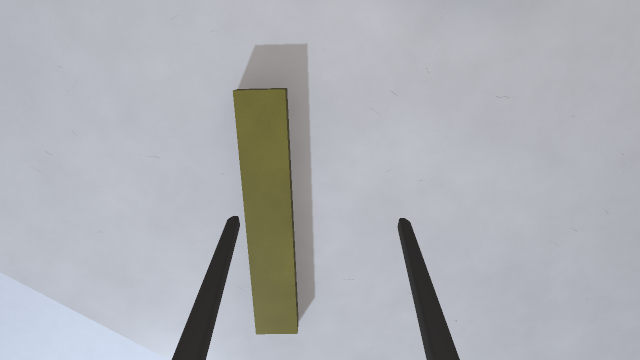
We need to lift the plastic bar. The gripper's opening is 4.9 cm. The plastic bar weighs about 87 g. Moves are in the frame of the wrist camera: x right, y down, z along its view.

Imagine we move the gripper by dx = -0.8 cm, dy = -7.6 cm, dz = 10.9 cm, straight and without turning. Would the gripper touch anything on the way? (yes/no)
no

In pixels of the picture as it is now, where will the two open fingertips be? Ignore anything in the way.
[265, 75] and [345, 76]
